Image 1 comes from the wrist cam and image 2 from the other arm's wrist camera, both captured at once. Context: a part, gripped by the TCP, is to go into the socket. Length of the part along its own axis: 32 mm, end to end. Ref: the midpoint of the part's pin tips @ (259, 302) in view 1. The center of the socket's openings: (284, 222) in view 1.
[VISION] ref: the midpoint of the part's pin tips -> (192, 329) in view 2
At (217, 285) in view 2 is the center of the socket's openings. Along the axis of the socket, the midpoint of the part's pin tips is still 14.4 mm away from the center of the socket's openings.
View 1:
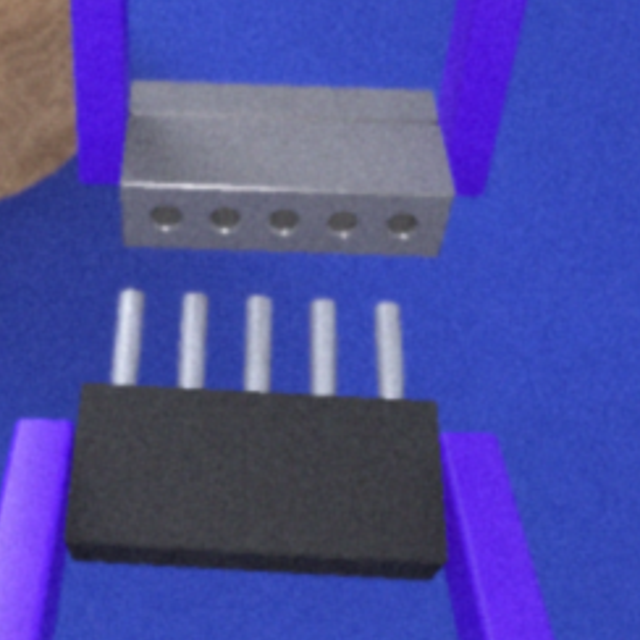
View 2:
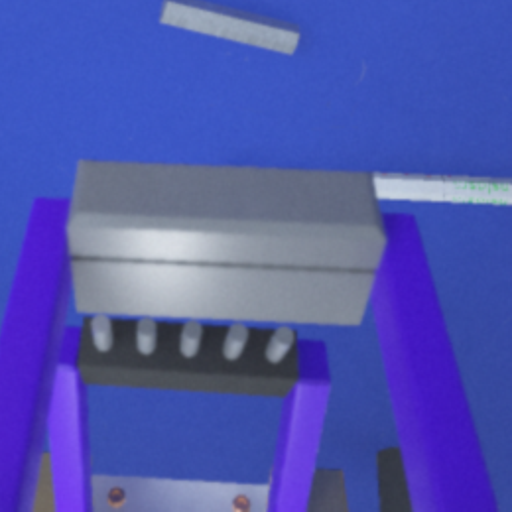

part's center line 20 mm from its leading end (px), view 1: (255, 458)
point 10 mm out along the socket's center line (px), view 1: (286, 276)
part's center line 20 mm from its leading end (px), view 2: (187, 355)
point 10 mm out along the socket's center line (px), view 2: (214, 317)
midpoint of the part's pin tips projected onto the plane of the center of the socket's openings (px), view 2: (195, 283)
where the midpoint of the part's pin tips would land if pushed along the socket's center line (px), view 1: (257, 222)
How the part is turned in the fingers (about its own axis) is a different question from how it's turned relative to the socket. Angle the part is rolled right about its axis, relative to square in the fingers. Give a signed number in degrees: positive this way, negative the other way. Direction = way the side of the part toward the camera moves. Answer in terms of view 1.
0
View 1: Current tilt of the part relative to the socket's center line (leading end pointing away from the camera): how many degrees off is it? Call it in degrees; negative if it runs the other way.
-15
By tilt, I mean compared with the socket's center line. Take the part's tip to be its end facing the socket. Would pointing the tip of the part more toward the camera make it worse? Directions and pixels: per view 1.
Yes
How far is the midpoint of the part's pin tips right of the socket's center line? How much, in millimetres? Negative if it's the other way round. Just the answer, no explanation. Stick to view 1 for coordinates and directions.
-3.6
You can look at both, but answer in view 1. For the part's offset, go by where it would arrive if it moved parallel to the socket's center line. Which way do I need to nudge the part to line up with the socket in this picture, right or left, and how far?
Right, 3.6 mm
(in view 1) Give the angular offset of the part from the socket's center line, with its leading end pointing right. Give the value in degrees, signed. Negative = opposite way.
+3
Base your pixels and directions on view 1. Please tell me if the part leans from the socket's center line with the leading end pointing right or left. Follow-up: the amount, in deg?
3° right
